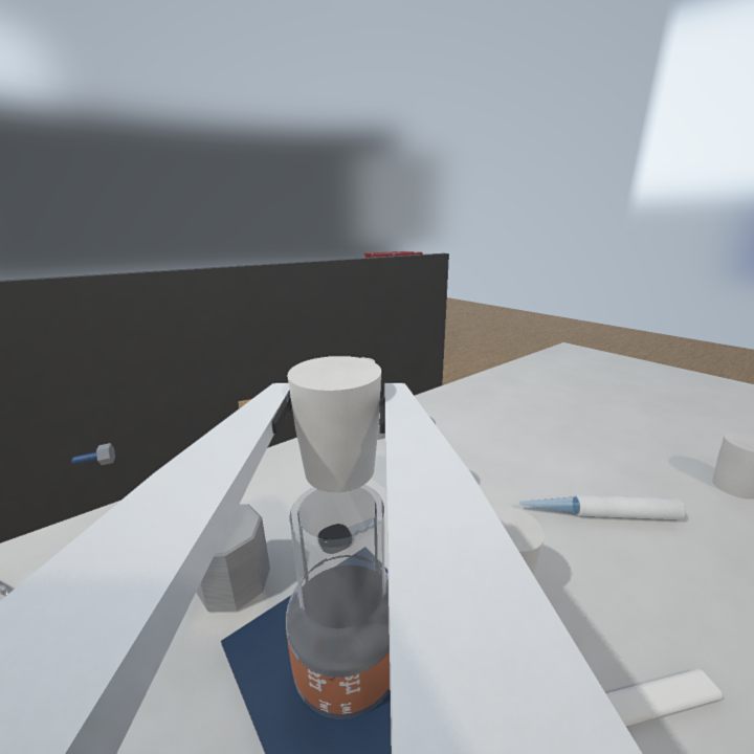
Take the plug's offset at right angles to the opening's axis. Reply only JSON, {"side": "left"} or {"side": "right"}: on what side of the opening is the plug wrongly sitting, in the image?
{"side": "right"}

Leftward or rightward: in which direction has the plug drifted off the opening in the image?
Rightward

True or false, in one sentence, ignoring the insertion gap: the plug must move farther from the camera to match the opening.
False, it must not move farther from the camera.

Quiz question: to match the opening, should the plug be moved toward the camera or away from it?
Toward it
